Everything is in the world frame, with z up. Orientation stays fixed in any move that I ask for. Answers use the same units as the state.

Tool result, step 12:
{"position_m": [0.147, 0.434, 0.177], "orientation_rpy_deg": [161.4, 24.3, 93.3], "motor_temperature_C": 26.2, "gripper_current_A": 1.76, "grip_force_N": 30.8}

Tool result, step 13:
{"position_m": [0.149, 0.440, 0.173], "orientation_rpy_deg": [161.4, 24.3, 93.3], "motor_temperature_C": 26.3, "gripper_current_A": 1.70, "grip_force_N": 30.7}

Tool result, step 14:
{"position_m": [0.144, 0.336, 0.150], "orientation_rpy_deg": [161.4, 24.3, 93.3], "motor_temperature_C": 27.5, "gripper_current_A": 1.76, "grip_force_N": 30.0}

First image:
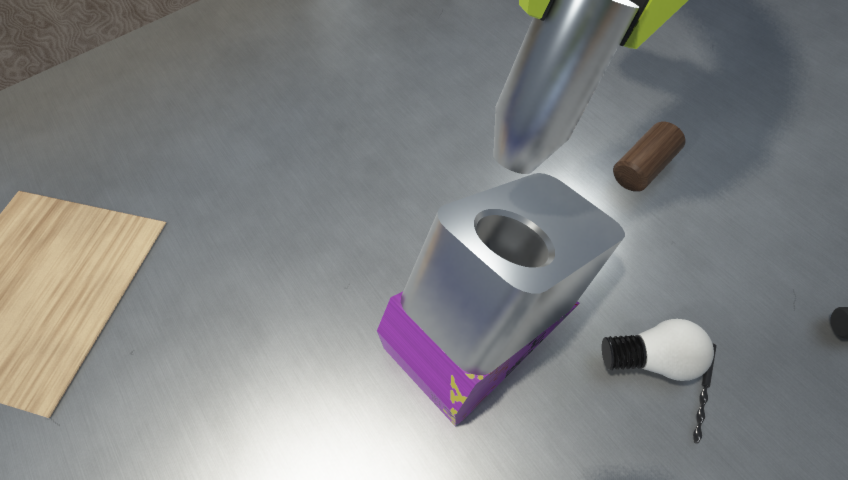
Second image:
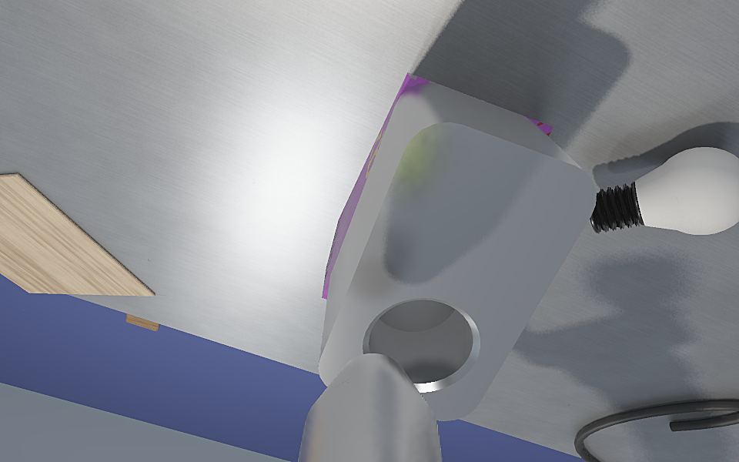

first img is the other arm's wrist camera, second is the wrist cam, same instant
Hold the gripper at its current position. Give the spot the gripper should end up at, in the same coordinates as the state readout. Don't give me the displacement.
[0.144, 0.336, 0.150]
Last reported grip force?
30.0 N
